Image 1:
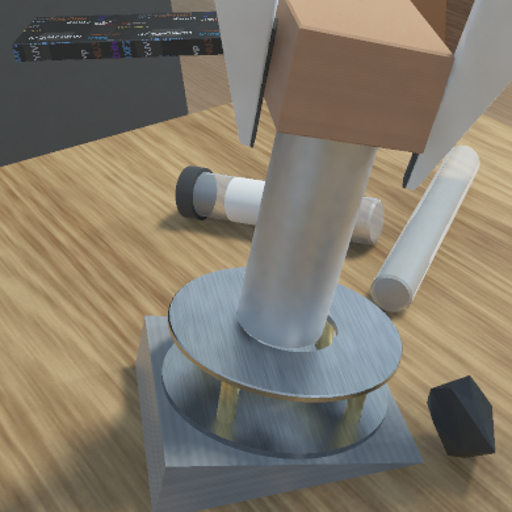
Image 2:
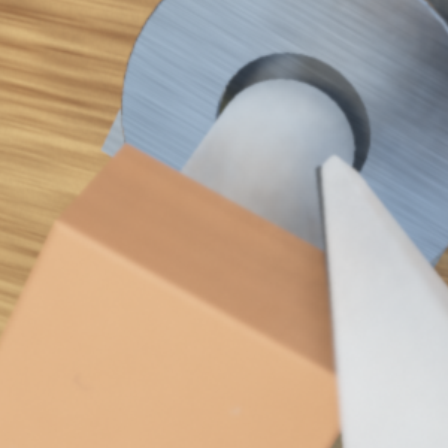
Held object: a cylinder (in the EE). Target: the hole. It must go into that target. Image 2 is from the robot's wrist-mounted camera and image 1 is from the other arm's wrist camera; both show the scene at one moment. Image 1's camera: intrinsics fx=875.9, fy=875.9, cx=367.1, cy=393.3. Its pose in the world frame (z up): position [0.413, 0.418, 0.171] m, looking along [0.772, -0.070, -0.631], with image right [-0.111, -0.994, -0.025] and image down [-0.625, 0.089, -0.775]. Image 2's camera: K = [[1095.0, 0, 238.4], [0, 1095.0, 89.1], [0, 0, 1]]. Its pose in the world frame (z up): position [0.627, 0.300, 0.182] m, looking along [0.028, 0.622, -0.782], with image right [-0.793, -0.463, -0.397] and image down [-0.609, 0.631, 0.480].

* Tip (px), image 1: (280, 320)
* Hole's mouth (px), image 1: (289, 323)
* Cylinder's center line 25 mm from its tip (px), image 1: (299, 245)
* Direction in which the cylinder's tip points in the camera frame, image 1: [-0.27, 0.74, 0.61]
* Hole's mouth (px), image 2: (291, 129)
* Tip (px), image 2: (284, 146)
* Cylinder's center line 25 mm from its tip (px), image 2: (256, 201)
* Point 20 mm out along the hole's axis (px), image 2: (259, 169)
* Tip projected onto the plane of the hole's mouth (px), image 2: (286, 143)
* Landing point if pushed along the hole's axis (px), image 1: (279, 323)

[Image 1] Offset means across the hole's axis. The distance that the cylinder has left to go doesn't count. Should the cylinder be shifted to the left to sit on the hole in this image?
No

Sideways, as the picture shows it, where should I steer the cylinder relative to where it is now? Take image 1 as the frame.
Further right

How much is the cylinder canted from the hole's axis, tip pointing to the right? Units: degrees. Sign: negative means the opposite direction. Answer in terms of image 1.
-3

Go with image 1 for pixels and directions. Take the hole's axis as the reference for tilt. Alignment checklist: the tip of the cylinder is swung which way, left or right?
left

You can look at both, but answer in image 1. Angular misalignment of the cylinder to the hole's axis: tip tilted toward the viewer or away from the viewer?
Away

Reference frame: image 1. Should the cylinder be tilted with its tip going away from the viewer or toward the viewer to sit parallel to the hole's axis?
Toward

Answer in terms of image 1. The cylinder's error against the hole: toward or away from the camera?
Toward

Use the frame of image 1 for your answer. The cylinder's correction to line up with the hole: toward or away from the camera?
Away

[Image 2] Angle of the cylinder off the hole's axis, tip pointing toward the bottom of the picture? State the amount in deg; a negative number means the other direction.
0

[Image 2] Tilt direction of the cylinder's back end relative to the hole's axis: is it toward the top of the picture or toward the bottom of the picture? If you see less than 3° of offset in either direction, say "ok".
ok
